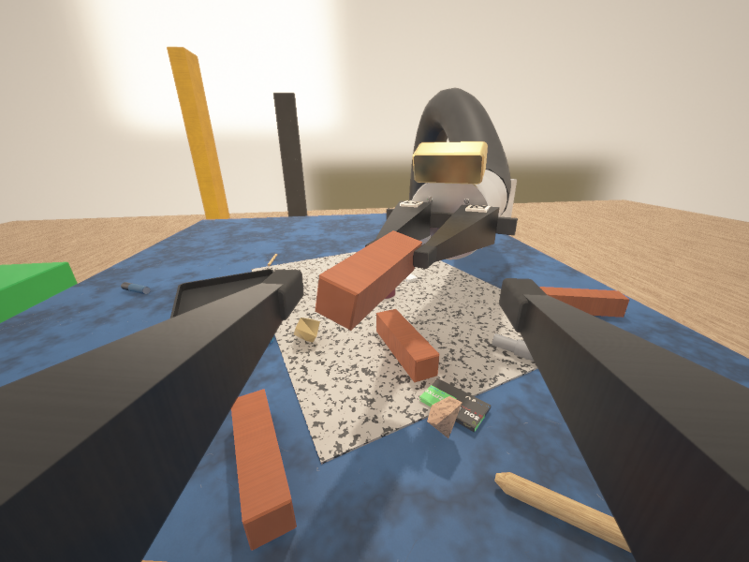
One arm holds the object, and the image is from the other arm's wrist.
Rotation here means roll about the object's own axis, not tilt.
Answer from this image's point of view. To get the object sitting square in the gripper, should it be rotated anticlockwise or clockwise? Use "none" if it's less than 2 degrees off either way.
anticlockwise

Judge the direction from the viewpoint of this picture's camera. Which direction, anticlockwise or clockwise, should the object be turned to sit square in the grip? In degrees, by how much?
anticlockwise, 14.6 degrees

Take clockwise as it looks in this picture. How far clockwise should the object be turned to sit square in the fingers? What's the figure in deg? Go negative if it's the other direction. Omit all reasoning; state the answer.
-14.6

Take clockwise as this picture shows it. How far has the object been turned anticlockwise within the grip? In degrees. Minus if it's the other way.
-14.6
